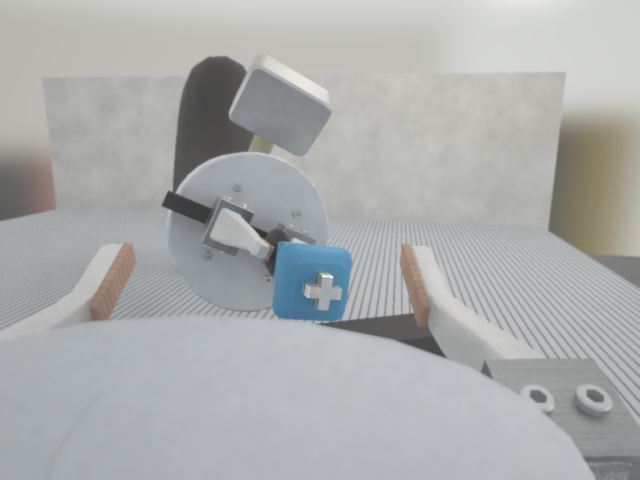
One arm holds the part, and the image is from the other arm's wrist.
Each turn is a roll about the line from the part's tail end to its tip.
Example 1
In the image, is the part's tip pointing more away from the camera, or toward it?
Toward
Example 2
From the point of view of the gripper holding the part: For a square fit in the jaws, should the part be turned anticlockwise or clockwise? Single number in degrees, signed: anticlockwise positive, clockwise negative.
17.0
